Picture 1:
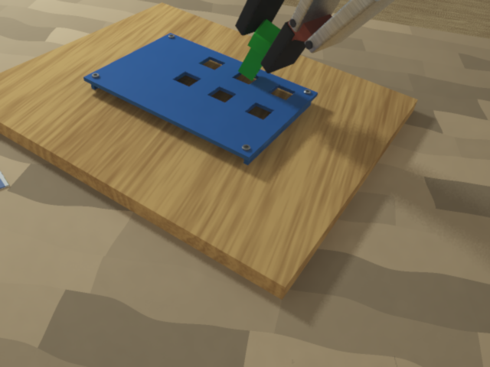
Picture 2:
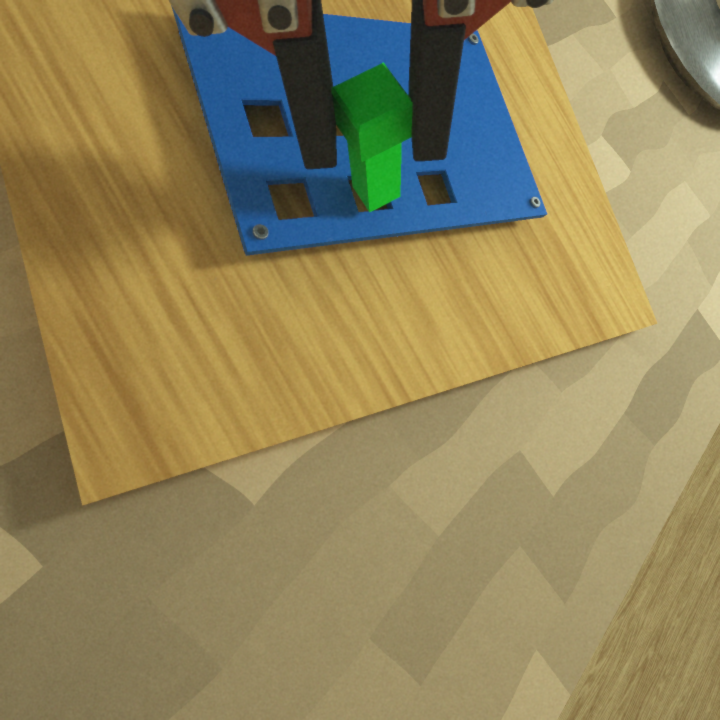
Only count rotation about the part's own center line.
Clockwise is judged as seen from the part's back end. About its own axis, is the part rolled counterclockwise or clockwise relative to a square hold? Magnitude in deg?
27° counterclockwise
